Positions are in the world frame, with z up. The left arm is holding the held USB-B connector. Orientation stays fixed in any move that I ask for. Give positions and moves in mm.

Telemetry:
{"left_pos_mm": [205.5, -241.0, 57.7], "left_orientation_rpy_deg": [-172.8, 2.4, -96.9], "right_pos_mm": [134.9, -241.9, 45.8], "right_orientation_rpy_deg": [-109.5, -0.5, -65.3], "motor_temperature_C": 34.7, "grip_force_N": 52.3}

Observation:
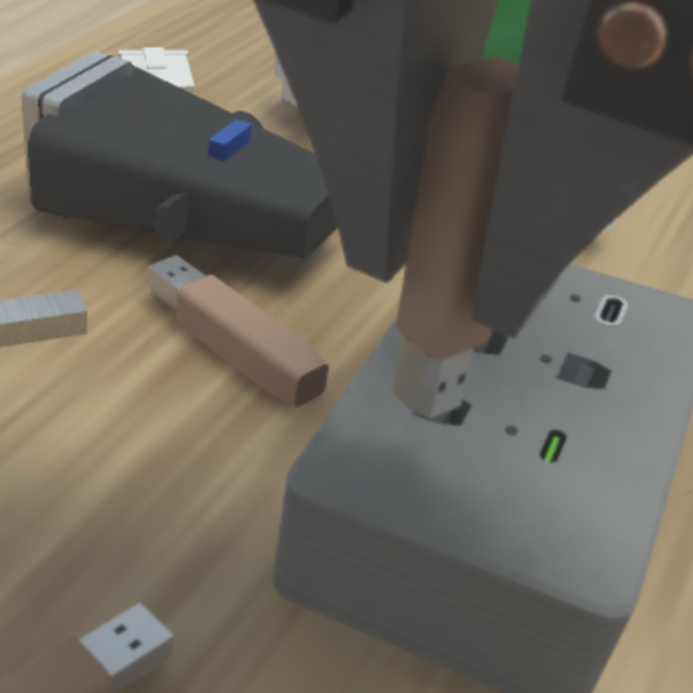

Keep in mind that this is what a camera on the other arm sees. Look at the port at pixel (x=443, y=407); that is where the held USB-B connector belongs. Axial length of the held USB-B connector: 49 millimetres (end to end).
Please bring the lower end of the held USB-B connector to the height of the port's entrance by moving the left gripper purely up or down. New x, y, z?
[205.5, -241.0, 44.9]
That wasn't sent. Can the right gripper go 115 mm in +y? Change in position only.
[0.0, 115.0, 0.0]
